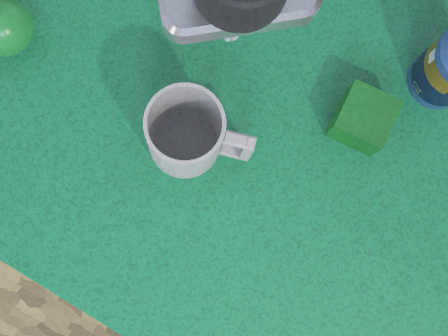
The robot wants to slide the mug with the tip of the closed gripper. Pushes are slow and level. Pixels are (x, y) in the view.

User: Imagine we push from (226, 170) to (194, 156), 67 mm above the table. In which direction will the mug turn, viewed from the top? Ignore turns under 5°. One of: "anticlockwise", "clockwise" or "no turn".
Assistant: clockwise
